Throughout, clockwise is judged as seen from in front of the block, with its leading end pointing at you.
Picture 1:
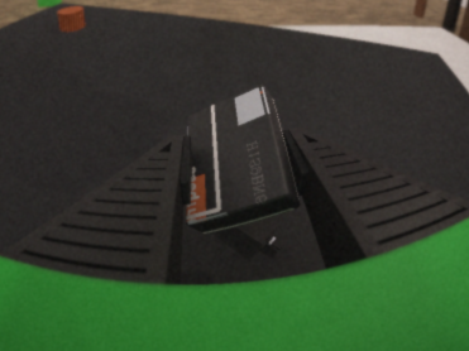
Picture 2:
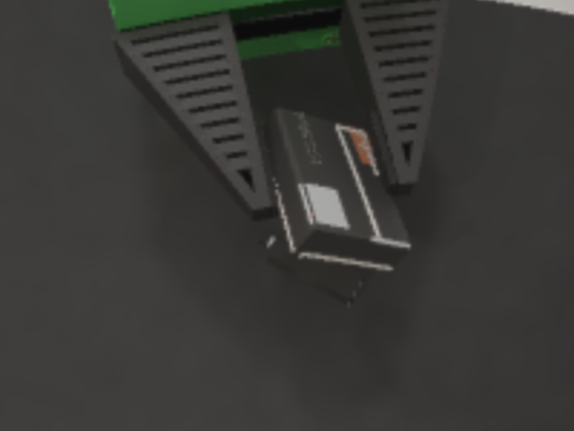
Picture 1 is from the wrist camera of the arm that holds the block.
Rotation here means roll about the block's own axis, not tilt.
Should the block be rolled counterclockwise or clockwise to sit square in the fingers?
counterclockwise
